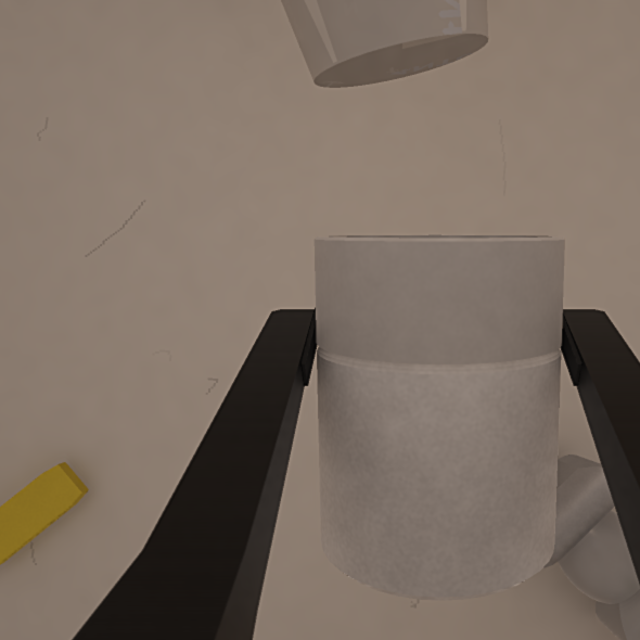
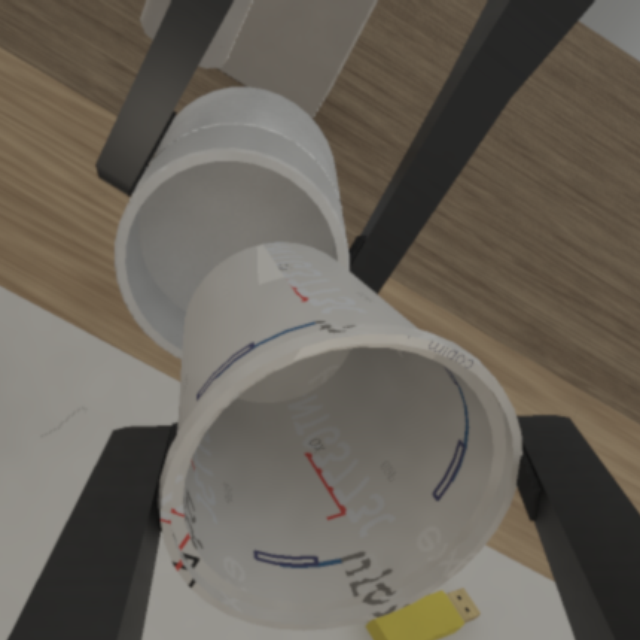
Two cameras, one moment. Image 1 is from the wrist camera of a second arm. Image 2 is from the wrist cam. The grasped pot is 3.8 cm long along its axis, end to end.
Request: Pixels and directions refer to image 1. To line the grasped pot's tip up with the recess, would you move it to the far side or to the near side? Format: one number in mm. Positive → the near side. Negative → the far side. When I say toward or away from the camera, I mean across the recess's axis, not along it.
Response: -4.6
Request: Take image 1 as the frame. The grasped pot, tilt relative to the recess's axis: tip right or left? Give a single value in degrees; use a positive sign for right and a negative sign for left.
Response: +13
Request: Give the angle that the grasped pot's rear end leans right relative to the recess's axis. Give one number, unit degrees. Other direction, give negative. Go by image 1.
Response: -13
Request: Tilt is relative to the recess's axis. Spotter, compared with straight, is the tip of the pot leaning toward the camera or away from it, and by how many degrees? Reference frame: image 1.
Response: Away from the camera, 4°
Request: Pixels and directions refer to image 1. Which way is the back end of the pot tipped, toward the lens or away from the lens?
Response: Toward the lens
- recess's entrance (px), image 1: [438, 236]
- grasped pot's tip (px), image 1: [400, 62]
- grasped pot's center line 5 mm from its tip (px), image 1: [392, 26]
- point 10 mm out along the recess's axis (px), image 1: [439, 170]
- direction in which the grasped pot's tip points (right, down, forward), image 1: [0.22, 0.95, 0.20]
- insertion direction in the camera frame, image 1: [0.00, 0.99, 0.15]
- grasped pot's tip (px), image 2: [274, 328]
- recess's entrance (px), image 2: [232, 268]
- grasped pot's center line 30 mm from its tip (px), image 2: [328, 453]
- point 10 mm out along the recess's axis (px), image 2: [228, 292]
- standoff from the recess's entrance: 24.6 mm
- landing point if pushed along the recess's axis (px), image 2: [276, 265]
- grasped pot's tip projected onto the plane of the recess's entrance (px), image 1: [401, 236]
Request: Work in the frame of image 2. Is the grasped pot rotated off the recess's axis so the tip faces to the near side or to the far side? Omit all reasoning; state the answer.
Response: near side
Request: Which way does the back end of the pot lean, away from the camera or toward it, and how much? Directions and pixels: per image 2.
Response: Away from the camera, 3 degrees.
